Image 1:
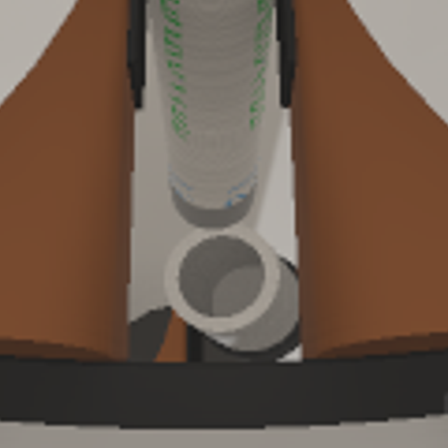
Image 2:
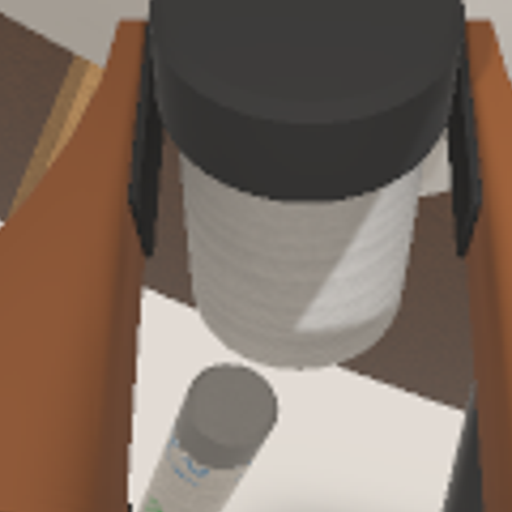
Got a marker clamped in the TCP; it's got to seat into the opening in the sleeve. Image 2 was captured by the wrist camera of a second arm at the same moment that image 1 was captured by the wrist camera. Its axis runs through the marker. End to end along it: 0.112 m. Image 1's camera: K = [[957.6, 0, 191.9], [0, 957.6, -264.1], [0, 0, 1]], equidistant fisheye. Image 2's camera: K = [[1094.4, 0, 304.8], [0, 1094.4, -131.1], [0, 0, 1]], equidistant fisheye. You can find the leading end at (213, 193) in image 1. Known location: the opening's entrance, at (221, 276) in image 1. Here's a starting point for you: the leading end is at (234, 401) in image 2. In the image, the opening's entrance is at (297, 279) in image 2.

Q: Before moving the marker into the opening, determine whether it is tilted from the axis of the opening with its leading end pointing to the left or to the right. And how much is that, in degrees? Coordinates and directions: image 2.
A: right, 13°

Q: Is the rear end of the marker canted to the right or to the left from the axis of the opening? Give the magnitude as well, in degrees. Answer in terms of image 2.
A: left, 13°

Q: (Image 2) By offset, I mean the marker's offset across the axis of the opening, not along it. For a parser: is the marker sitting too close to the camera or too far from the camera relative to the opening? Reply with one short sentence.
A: It is too far from the camera.

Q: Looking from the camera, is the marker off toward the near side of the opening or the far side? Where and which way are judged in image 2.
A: Far side

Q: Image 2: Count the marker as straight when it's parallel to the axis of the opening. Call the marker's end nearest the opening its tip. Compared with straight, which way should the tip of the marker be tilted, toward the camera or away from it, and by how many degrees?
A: Away from the camera, 2°

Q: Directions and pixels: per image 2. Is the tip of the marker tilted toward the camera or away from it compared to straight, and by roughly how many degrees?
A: Toward the camera, 2°

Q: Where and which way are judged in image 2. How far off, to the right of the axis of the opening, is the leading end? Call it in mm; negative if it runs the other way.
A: -7.6

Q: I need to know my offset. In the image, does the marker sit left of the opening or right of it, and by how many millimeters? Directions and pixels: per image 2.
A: Left of it, 7.6 mm
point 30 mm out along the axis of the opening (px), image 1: (180, 239)
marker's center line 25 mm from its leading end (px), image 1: (212, 131)
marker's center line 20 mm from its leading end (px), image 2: (207, 453)
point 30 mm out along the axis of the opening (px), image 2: (292, 403)
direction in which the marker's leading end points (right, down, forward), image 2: [0.25, -0.77, -0.58]
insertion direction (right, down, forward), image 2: [0.02, -0.81, -0.58]
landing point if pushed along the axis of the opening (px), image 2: (225, 244)
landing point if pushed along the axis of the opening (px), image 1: (259, 249)
